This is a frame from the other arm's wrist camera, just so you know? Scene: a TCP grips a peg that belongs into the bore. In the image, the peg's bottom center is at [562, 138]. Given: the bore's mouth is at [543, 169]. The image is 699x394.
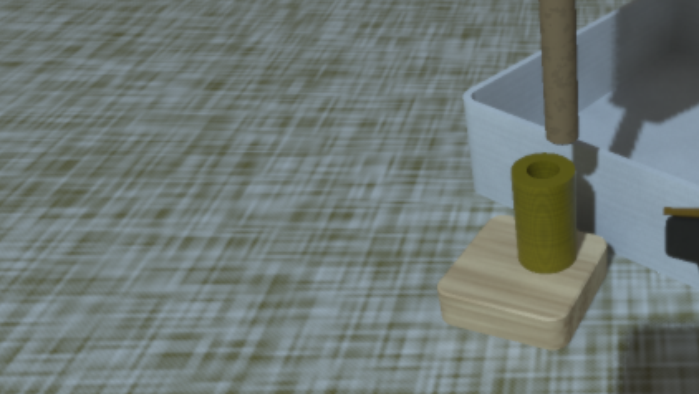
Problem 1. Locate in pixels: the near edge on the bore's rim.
[543, 178]
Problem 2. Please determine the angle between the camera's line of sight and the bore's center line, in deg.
57 degrees
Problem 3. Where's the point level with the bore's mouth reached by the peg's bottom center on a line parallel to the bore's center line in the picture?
[563, 169]
